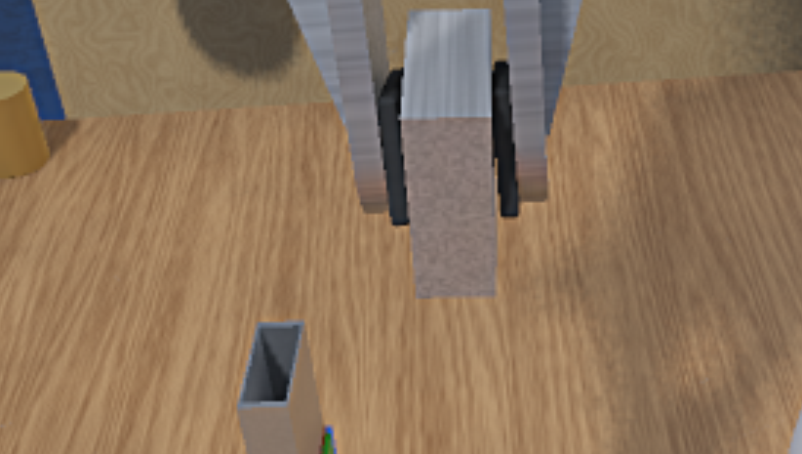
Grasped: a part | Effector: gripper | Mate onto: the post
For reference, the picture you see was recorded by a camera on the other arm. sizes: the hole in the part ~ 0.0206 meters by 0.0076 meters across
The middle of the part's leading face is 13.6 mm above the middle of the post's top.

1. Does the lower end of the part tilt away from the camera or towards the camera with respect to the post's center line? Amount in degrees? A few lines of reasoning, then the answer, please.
If it were straight, the part would be seen about 59° from end-on
It's seen about 51° from end-on
Its back end leans 59 - 51 = 8° towards the camera, so its lower end points away from the camera
Final answer: away, 8°
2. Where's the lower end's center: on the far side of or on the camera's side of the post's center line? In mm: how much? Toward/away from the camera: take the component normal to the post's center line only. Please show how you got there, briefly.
Lower end at [457, 241], post at [271, 362]
Gap along the axis ≈ 13.6 mm
Pushed straight on, it lands at [464, 325]
Its miss has a component of 11.2 px away from the camera
Scale that way ≈ 4.12 px/mm
Offset = 11.2 / 4.12 = 2.7 mm
Final answer: far side, 2.7 mm
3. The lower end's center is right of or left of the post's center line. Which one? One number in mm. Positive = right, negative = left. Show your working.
Lower end at [457, 241], post at [271, 362]
Gap along the axis ≈ 13.6 mm
Pushed straight on, it lands at [464, 325]
Its miss has a component of 196.5 px right
Scale that way ≈ 7.21 px/mm
Offset = 196.5 / 7.21 = 27.3 mm
Final answer: +27.3
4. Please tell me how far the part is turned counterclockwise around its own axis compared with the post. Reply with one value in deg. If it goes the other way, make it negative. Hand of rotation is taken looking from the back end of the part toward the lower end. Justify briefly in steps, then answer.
Across its lower end, its midline runs from [419, 241] to [495, 240]
Matched to the post, that would run from [419, 241] to [495, 240]
So it's rolled about 0°
Final answer: 0
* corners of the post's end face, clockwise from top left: [257, 322], [304, 320], [287, 406], [236, 408]
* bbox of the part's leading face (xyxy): [416, 187, 496, 299]
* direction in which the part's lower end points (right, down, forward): [0.02, 0.65, 0.76]
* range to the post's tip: 18.5 cm
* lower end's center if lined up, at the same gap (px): [254, 278]
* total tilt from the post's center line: 8°
